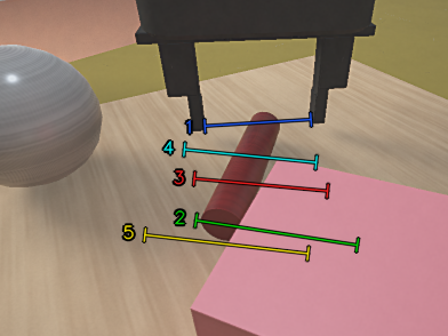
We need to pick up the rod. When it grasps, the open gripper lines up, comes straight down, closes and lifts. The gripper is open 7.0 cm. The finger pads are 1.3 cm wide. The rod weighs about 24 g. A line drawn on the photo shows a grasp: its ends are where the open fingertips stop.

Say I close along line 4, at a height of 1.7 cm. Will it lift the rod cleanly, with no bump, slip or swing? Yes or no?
No
